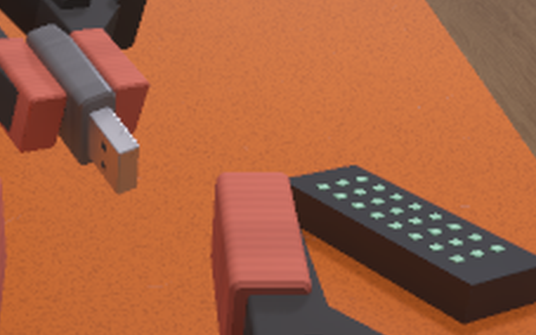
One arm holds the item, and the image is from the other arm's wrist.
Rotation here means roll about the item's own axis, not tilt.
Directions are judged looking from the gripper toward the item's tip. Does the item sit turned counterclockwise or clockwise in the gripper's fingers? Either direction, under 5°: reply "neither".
clockwise

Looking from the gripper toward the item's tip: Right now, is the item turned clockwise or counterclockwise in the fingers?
clockwise

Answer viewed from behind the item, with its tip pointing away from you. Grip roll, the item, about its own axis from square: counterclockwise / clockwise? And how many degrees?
clockwise, 15.3°
